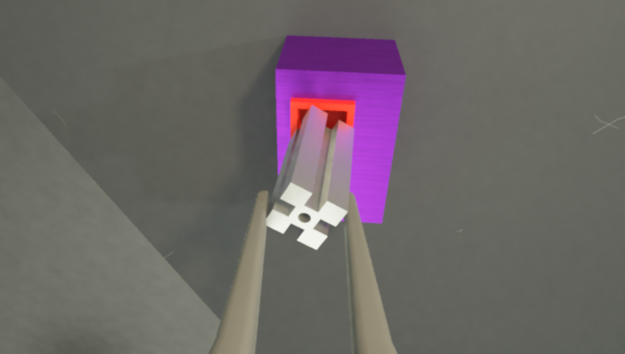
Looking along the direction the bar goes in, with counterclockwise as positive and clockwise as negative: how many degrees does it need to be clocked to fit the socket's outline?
27°
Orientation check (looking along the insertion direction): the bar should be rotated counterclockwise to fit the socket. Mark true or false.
True
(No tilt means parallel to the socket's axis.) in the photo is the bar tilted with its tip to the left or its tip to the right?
right
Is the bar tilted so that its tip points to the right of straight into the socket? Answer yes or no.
yes
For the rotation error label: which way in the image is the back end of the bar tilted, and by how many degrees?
Left, 3°
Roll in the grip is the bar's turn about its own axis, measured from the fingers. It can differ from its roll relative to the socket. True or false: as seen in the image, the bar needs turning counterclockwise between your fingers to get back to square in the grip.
True
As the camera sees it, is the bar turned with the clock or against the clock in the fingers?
with
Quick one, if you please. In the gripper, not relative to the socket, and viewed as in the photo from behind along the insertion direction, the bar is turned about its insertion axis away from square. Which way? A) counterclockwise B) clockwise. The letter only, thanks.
B
